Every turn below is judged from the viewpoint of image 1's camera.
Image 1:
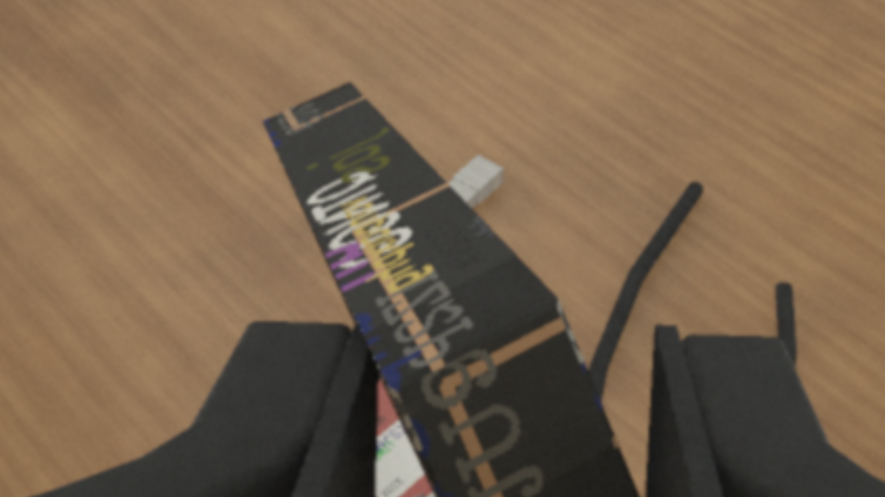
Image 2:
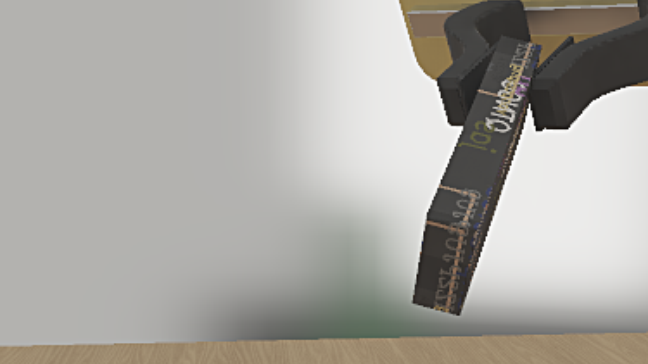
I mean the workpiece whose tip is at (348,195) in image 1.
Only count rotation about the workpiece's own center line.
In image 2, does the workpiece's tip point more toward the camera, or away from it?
toward
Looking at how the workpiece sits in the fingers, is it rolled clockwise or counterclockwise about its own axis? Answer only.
counterclockwise
